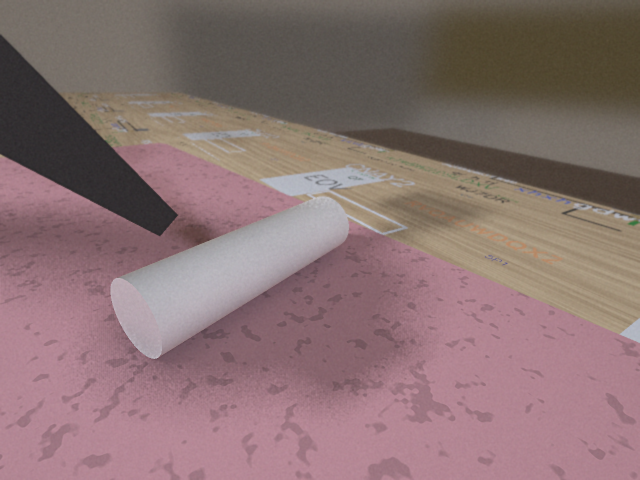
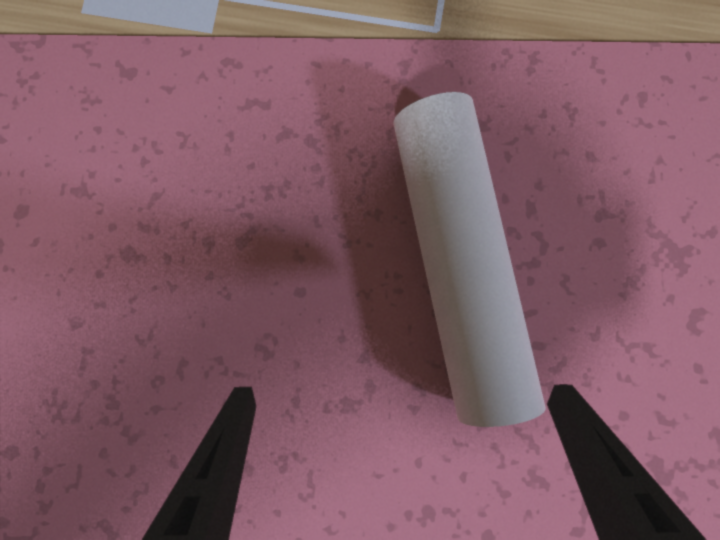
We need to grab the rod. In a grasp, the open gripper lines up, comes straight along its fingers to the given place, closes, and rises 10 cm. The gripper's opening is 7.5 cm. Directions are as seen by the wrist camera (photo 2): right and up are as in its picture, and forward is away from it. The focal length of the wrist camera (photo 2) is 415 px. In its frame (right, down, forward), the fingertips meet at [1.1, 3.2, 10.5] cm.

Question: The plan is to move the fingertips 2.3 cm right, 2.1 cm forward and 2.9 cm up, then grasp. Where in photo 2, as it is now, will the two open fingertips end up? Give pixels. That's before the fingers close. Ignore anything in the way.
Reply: [345, 281] and [592, 278]

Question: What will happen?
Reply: It slips out of the fingers as they lift.
